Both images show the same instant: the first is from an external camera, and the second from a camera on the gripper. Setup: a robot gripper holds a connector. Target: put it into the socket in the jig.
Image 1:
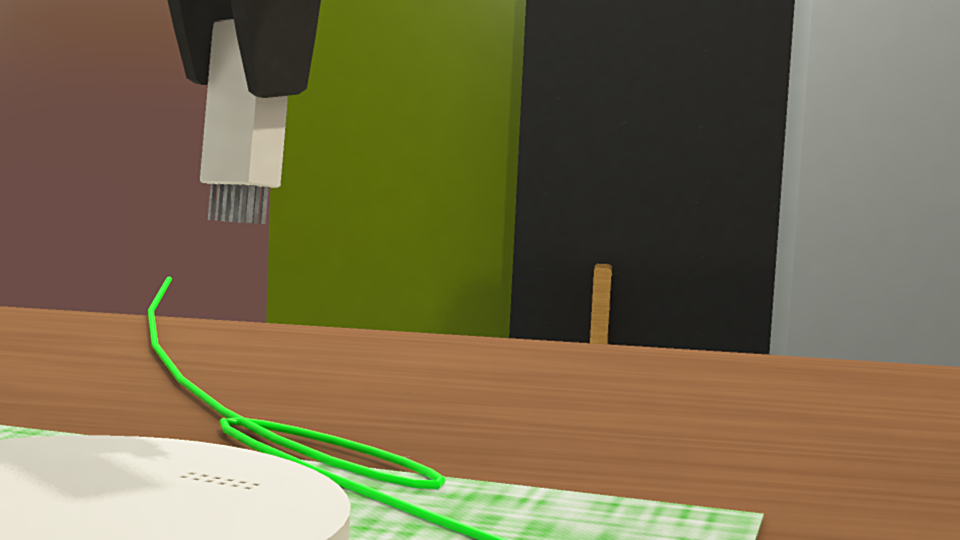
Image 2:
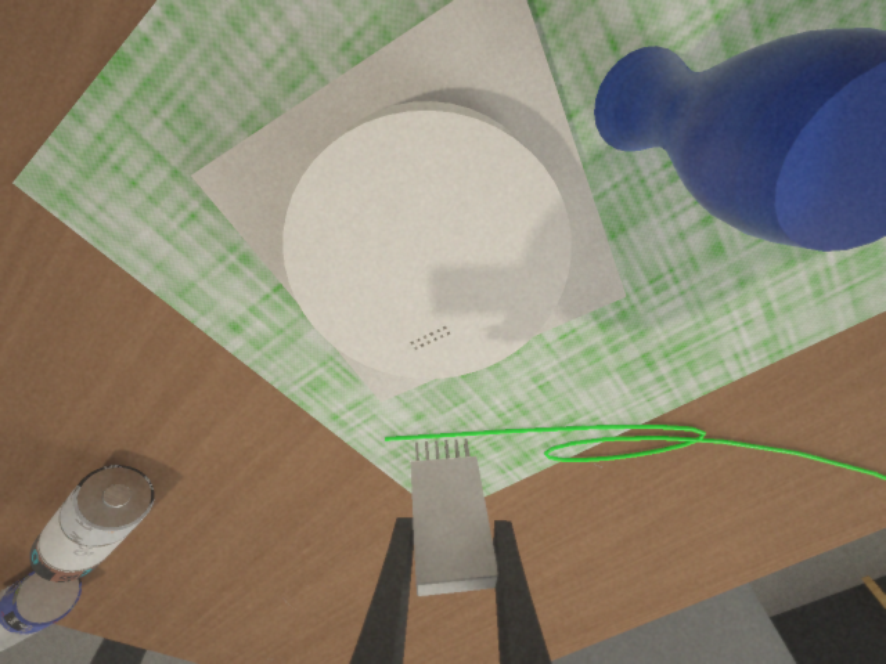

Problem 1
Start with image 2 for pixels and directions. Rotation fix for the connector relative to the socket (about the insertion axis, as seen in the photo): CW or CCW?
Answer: CCW
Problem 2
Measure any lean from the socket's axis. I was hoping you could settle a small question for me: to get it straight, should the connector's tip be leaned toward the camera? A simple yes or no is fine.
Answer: No
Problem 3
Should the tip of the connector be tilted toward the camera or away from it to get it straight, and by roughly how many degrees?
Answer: Away from the camera, 6°
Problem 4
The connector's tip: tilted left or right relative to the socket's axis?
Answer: left
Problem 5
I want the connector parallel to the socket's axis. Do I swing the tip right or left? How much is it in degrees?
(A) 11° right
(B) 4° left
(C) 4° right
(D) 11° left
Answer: C
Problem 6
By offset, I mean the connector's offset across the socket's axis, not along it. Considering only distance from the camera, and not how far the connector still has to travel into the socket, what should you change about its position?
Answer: Move it closer to the camera
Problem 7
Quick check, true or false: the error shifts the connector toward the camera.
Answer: False
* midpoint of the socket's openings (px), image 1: (219,480)
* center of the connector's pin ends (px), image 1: (236,222)
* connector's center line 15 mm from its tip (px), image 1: (243,133)
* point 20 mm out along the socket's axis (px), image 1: (222,364)
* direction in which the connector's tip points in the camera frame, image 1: [-0.09, 1.00, 0.00]
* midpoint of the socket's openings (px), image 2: (430,338)
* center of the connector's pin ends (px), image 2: (441,444)
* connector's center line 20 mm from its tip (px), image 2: (449,518)
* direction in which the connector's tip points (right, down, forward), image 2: [-0.10, -0.64, 0.76]
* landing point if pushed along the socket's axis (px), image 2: (438,346)
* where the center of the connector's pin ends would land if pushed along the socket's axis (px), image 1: (229,473)
